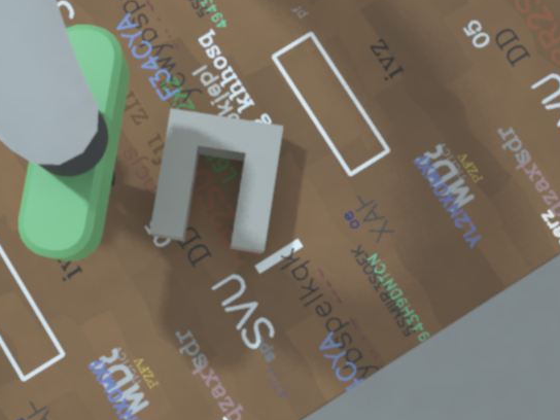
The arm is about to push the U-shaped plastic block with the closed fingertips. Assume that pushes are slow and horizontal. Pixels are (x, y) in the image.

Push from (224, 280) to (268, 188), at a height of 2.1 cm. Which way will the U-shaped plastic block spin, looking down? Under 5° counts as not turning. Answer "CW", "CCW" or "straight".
CCW
